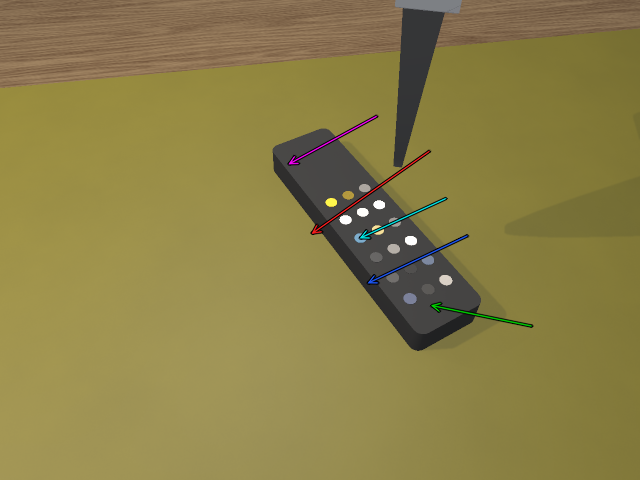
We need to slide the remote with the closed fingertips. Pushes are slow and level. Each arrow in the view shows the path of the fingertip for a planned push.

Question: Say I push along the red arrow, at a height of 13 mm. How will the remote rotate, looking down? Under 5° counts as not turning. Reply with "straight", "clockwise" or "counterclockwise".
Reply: counterclockwise
